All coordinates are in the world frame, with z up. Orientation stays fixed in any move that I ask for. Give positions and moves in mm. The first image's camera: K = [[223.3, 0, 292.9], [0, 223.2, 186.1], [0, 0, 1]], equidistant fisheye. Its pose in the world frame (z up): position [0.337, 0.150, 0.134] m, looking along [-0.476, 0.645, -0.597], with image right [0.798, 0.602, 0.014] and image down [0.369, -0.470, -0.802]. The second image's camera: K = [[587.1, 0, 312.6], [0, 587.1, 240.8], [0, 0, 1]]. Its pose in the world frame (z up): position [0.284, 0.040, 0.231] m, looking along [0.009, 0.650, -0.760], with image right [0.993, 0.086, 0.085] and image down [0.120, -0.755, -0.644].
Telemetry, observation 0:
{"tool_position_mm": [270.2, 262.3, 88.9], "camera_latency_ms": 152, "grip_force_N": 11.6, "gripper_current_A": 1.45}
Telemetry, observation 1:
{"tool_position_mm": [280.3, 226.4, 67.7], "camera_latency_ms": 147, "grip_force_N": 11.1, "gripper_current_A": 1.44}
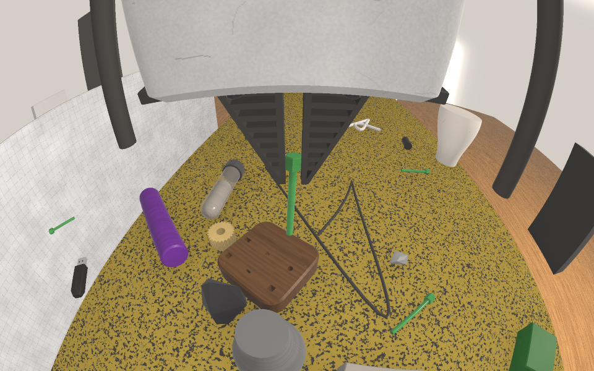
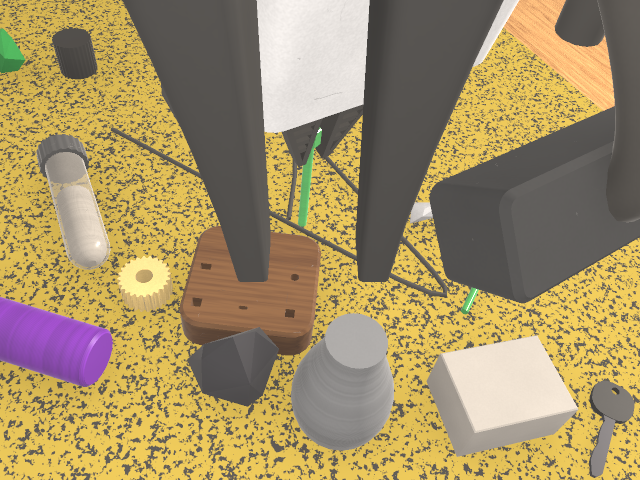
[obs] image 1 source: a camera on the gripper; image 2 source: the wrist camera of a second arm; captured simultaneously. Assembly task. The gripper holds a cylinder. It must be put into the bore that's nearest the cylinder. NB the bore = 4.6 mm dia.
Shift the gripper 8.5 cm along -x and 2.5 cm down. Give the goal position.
[195.3, 226.4, 42.7]

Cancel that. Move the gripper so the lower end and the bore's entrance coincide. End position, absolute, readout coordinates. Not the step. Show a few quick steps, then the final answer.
Now at [280.3, 226.4, 67.7]
Move by [-1.0, 2.4, -45.1]
x: 280.3 - 1.0 = 279.3
y: 226.4 + 2.4 = 228.8
z: 67.7 - 45.1 = 22.6
Final answer: [279.3, 228.8, 22.6]
